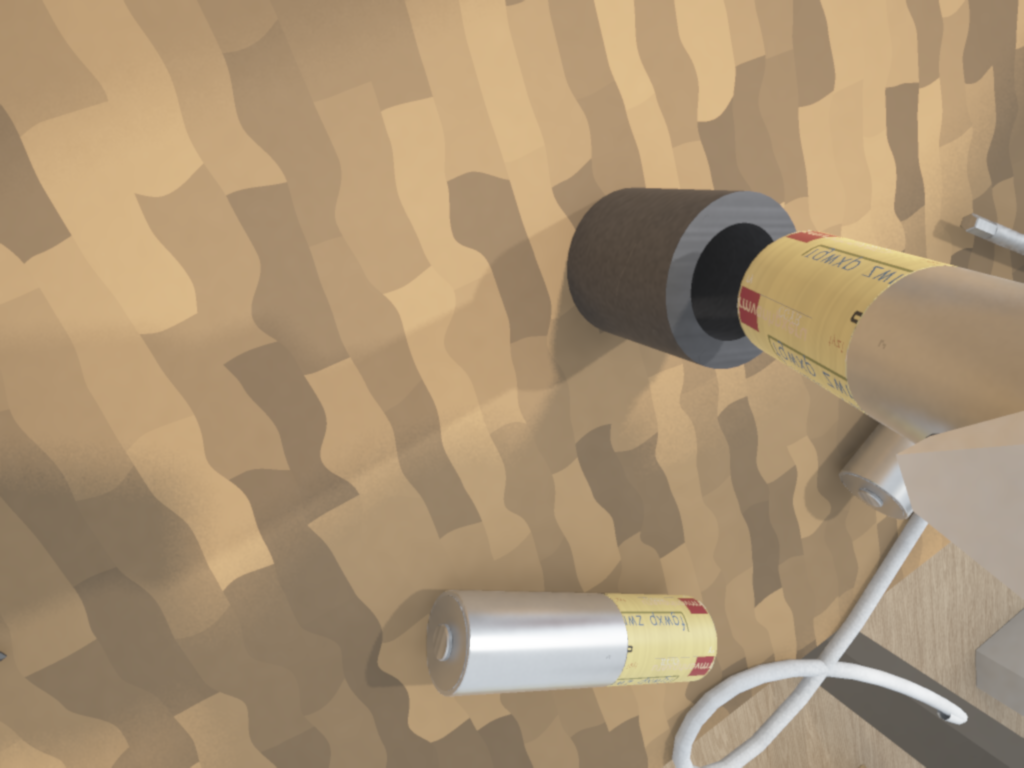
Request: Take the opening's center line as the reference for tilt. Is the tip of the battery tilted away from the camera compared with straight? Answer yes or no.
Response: yes

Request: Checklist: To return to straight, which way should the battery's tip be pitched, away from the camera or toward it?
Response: The tip should be pitched 16° toward the camera.

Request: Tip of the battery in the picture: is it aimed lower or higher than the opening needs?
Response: higher
